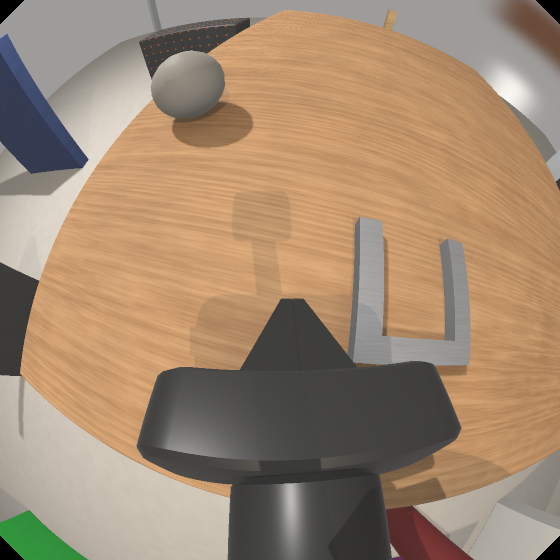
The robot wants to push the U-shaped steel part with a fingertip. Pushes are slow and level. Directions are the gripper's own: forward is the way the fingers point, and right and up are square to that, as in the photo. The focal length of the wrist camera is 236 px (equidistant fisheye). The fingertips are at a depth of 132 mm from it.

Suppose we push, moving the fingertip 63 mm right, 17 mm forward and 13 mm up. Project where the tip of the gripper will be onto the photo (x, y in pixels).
(389, 266)

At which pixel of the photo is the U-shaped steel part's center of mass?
(418, 308)

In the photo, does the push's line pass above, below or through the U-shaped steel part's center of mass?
Above it

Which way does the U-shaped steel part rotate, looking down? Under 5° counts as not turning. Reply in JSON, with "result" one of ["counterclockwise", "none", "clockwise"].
{"result": "clockwise"}

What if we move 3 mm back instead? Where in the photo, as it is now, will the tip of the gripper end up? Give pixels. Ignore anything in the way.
(292, 305)

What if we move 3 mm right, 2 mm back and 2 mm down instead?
(296, 306)
